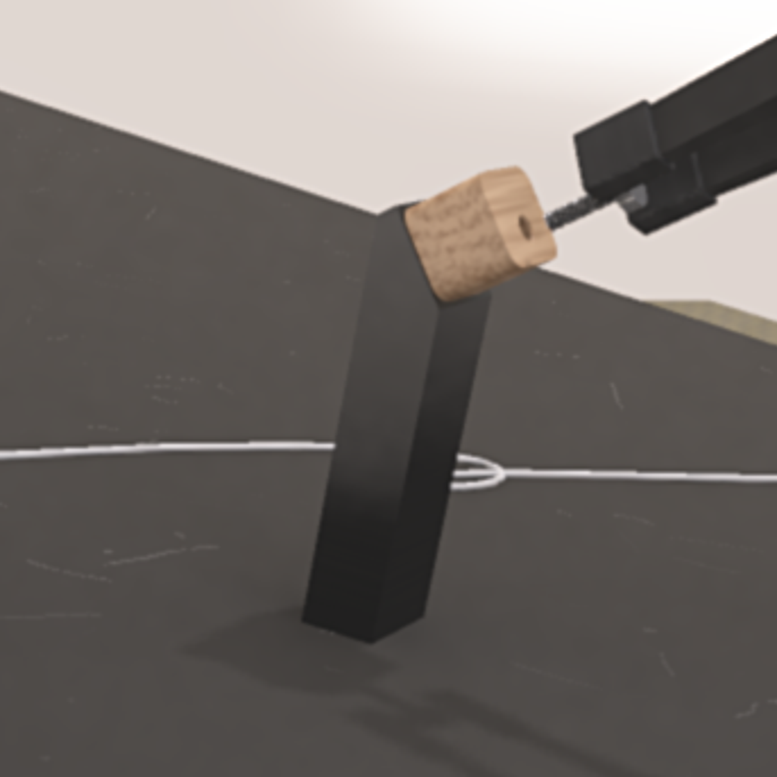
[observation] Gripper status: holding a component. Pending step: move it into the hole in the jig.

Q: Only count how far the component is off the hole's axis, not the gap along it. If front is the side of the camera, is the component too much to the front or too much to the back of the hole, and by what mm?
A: Too much to the front, 2.9 mm.
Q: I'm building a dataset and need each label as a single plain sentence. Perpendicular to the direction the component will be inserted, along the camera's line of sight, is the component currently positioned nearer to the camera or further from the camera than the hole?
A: It is positioned nearer to the camera.
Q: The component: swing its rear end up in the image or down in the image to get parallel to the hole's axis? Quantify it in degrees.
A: 0°
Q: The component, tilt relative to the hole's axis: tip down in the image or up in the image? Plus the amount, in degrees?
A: 0°
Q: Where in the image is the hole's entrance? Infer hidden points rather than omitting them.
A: (526,228)
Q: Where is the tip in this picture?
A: (548,222)
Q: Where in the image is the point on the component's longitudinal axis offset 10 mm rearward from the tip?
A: (588,204)
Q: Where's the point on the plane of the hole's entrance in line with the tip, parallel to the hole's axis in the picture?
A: (523,234)
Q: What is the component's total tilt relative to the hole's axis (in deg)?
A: 1°
